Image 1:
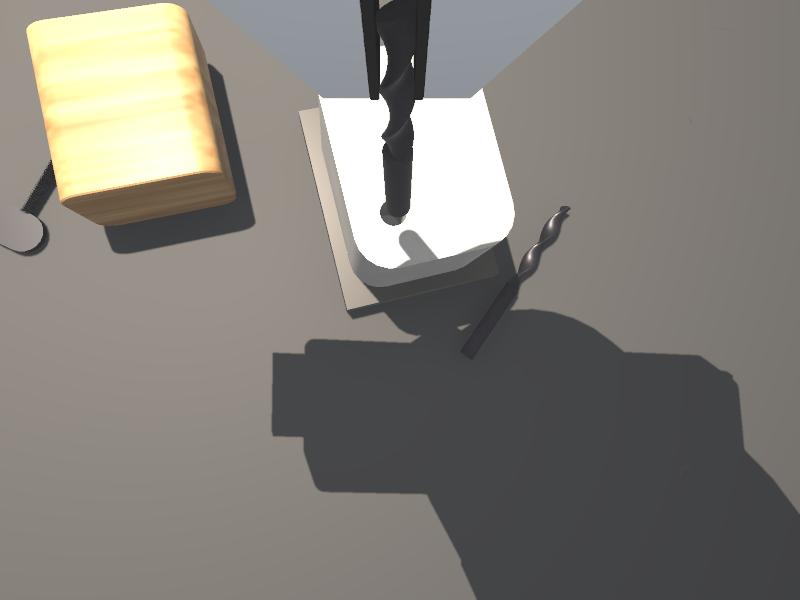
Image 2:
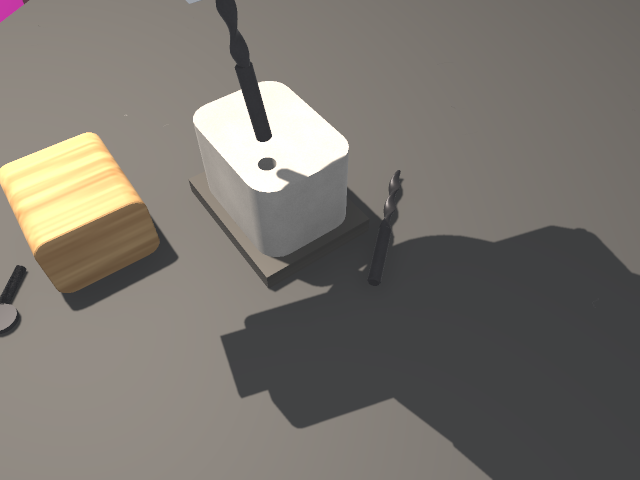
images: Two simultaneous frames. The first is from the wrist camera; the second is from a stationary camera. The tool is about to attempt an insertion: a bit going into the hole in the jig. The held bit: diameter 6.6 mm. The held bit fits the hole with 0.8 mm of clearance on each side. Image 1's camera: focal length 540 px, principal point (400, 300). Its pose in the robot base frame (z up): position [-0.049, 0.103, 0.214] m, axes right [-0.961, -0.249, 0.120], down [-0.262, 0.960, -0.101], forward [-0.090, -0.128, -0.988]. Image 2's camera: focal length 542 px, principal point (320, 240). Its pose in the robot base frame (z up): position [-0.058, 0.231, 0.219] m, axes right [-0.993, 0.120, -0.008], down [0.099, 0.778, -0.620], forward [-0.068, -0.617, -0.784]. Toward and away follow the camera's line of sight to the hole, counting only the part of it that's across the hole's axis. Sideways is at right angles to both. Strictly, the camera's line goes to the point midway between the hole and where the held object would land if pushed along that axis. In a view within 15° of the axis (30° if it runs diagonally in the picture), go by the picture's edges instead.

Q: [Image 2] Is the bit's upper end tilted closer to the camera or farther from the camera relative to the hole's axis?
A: farther

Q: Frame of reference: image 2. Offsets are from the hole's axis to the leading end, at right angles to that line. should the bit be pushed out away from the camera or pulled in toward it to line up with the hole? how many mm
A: pushed out away from the camera, 3.0 mm

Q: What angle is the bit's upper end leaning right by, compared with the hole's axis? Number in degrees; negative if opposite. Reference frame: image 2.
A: -8

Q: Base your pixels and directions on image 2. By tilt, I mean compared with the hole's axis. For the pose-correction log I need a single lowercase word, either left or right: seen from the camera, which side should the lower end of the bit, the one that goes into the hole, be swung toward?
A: left
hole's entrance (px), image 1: (393, 212)
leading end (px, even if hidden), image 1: (398, 206)
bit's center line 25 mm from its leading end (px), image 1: (397, 167)
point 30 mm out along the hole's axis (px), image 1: (406, 181)
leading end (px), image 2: (264, 137)
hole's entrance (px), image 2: (267, 163)
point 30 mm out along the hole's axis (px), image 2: (260, 107)
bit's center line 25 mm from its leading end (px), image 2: (249, 85)
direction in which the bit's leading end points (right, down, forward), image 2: [0.15, 0.64, 0.76]
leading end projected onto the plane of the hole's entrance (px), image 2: (268, 168)
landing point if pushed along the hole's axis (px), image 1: (391, 222)

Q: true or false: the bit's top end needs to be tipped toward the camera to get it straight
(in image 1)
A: true

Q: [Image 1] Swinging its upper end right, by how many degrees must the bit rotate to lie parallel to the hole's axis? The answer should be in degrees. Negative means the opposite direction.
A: 8

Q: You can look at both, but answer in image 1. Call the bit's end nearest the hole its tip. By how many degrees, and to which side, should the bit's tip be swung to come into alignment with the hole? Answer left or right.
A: 8 degrees, left
